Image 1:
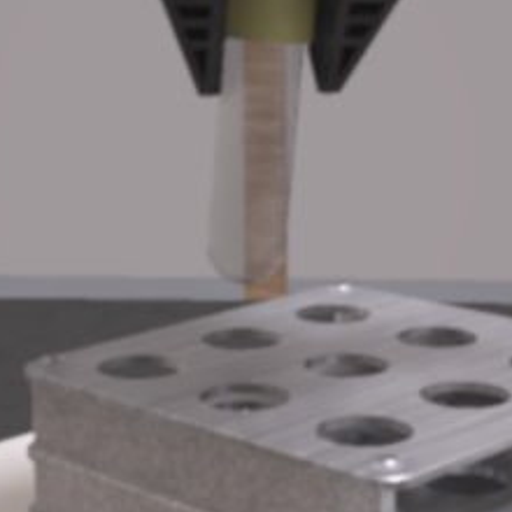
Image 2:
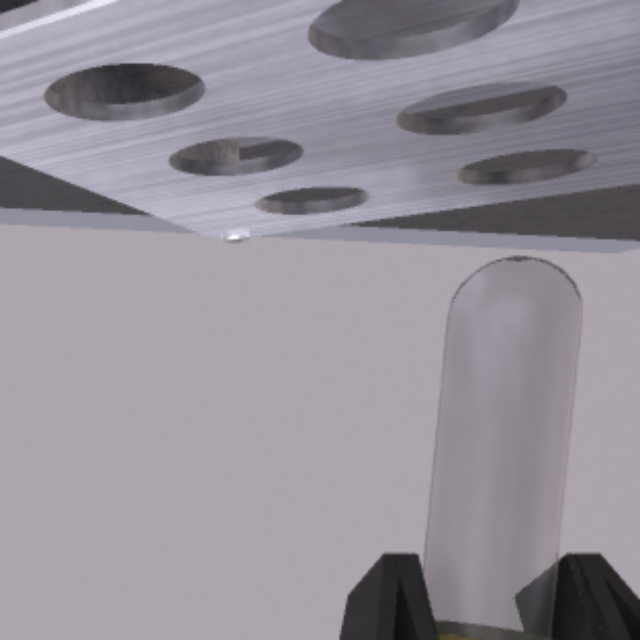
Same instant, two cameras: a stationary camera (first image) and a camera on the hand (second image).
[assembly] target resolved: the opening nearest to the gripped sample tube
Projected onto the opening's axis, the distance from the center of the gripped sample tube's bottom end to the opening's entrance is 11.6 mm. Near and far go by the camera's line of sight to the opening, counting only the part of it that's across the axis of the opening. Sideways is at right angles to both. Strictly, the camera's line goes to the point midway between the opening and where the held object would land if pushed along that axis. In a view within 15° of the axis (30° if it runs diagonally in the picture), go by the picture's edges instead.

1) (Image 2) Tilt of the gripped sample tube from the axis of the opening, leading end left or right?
right
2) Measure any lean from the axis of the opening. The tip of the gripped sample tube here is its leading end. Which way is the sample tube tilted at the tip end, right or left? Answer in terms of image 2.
Right
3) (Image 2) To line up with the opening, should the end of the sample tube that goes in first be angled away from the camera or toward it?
toward
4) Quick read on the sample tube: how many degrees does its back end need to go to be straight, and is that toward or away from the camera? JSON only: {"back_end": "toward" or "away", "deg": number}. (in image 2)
{"back_end": "away", "deg": 4}
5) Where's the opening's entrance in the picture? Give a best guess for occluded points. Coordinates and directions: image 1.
(242, 338)
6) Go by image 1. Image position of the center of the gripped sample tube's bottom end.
(243, 282)
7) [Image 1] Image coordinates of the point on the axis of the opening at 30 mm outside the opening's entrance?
(241, 191)
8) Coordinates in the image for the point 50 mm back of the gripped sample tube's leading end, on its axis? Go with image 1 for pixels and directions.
(264, 33)
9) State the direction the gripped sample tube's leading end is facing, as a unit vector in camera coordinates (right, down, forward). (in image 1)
[-0.08, 0.98, 0.17]
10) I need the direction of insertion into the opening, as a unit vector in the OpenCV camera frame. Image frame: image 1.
[0.01, 0.99, 0.15]
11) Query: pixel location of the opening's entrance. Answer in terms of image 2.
(523, 168)
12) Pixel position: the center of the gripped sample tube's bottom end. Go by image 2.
(519, 258)
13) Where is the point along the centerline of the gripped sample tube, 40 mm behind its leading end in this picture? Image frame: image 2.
(488, 562)
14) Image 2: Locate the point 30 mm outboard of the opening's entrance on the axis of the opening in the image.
(517, 399)
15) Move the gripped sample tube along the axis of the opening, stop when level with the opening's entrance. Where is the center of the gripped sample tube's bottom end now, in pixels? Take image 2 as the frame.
(521, 168)
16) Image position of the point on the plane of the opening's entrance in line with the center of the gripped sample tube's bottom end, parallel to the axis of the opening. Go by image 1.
(243, 338)
